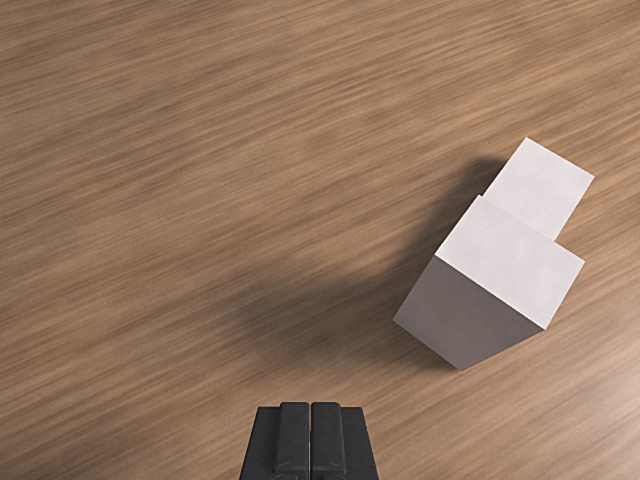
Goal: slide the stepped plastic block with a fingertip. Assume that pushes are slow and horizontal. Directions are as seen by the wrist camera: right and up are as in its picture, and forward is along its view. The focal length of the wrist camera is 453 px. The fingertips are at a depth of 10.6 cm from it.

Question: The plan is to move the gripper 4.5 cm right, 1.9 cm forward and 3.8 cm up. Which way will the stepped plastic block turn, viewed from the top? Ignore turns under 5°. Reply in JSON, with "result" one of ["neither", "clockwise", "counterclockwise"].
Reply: {"result": "neither"}

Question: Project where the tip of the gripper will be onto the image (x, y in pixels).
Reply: (473, 276)
